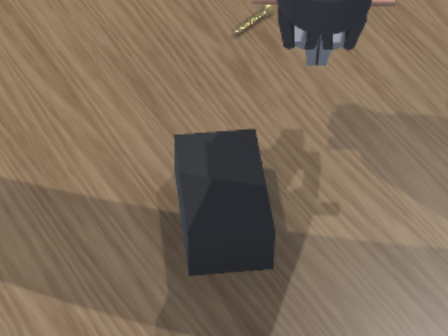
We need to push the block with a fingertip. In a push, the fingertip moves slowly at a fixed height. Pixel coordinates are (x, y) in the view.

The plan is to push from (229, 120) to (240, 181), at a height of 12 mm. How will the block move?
It slides, and turns clockwise by about 10° (seen from above).
